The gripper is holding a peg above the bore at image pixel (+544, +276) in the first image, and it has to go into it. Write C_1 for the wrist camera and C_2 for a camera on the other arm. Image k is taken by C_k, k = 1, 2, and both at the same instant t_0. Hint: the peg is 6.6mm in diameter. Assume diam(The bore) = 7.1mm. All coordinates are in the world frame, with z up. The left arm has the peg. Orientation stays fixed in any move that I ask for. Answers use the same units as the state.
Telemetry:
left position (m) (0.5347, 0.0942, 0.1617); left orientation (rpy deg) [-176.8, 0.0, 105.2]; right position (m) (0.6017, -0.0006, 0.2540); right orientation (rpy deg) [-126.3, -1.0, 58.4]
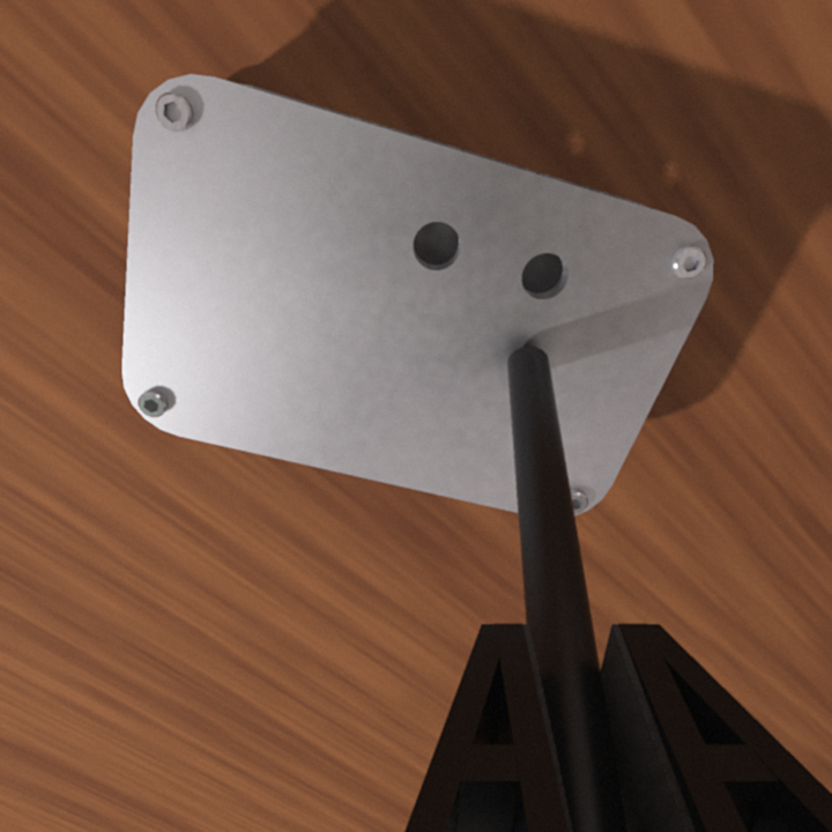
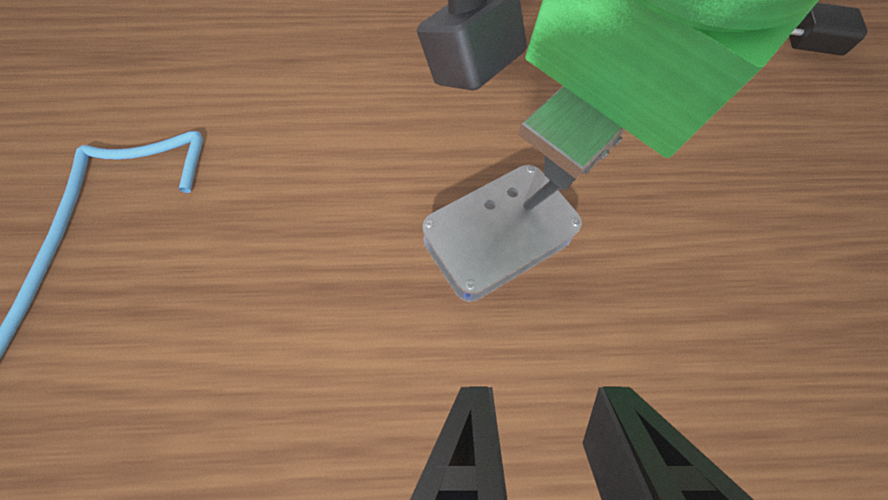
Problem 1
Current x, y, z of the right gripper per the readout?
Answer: (0.6017, -0.0006, 0.2540)
